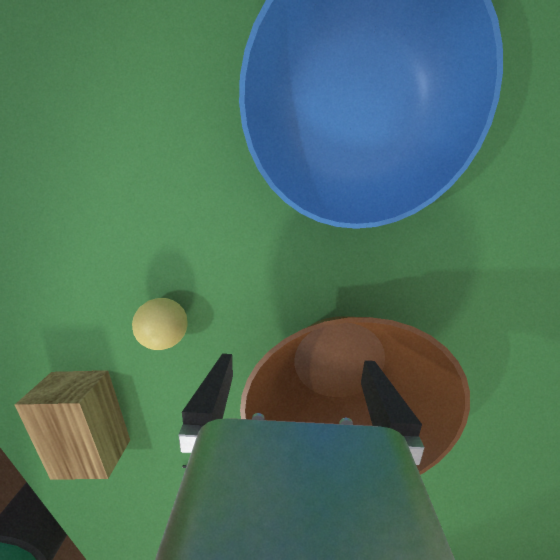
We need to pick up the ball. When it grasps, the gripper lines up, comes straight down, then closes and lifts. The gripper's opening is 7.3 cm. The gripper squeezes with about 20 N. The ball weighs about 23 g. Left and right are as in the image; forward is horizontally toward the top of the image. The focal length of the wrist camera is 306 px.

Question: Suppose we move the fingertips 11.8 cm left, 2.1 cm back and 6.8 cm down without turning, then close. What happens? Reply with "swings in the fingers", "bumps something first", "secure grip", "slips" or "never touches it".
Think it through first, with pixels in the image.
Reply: Open fingertips: (103, 331) and (193, 335)
Their height above the table: 2.6 cm
Way in: clear.
The fingers overlap it by 1.6 cm from their tips.
Width at the pads: 3.9 cm
Once gripped, the pads press on it about 10° from head-on.
Weight: about 23 g
Center of mass: (160, 323), 0.6 cm horizontally from the middle of where it's gripped
The pads can hold that.
Answer: secure grip

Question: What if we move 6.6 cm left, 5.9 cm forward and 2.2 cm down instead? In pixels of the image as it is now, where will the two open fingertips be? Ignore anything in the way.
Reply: (117, 253) and (246, 258)

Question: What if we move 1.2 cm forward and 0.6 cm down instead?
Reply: (233, 341) and (362, 347)
